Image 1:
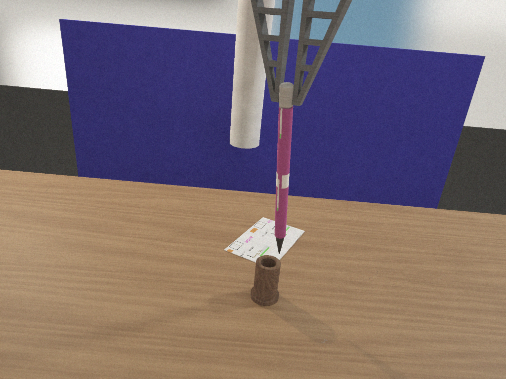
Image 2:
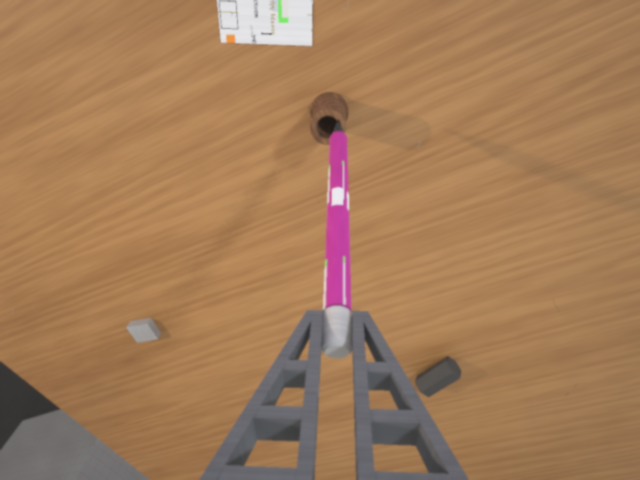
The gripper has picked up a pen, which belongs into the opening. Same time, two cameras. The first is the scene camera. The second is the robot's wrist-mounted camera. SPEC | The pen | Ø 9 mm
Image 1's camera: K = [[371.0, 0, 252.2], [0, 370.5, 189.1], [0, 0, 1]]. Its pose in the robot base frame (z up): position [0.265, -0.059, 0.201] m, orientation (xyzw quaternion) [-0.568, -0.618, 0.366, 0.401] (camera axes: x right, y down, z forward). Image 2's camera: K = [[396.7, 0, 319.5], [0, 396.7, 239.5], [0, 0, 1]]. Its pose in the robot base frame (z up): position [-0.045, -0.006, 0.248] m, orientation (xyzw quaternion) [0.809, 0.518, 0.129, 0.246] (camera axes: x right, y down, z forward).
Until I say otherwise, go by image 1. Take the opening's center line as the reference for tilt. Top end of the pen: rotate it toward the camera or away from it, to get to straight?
Away

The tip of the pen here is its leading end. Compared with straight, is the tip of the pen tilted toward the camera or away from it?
The tip is tilted 11° away from the camera.

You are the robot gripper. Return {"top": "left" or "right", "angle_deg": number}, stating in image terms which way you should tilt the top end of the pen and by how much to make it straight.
{"top": "right", "angle_deg": 4}

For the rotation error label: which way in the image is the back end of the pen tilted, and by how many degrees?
Left, 4°

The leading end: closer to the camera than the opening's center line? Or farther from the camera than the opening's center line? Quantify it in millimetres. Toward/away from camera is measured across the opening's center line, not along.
4 mm farther

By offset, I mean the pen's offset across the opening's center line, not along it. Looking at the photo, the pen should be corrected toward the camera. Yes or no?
Yes

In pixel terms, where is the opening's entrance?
(268,262)

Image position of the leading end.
(279,253)

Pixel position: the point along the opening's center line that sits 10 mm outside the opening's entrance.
(269,251)

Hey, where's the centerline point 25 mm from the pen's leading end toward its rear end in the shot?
(280,230)

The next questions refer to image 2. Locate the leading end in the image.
(338,120)

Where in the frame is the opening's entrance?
(327,127)

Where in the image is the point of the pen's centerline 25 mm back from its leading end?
(338,143)

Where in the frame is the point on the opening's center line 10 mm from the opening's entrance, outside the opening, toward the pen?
(327,133)

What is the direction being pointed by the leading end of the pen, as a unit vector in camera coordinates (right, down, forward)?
[0.04, -0.69, 0.72]

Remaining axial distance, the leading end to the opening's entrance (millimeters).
7 mm

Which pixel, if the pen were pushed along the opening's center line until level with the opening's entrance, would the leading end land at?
(338,116)

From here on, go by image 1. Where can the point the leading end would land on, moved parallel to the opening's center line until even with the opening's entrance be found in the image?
(278,260)

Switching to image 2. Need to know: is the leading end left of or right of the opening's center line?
right

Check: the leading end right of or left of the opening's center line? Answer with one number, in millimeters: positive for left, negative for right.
-6
